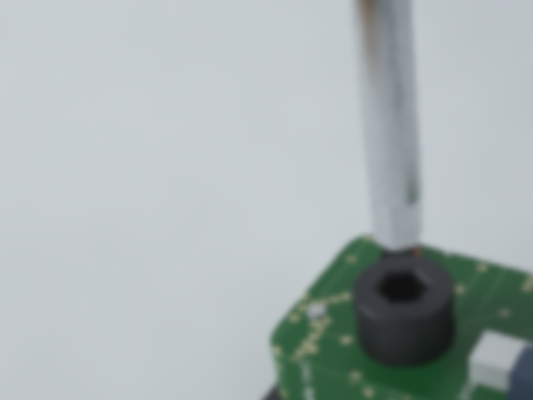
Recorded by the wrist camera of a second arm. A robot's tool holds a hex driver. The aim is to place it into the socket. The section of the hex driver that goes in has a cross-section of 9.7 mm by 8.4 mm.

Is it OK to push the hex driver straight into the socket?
No. Turn the hex driver 14° clockwise, as seen from its tail end. Then guide it straight in.
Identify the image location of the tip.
[399, 237]
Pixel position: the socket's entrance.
[403, 285]
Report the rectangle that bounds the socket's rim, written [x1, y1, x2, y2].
[378, 270, 427, 301]
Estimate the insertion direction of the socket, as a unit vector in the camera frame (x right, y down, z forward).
[0.03, 0.76, 0.65]
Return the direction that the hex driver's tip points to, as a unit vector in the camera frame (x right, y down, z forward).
[0.03, 0.76, 0.65]
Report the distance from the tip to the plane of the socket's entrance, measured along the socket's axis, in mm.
11.8
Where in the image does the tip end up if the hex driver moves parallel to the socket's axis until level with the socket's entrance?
[402, 285]
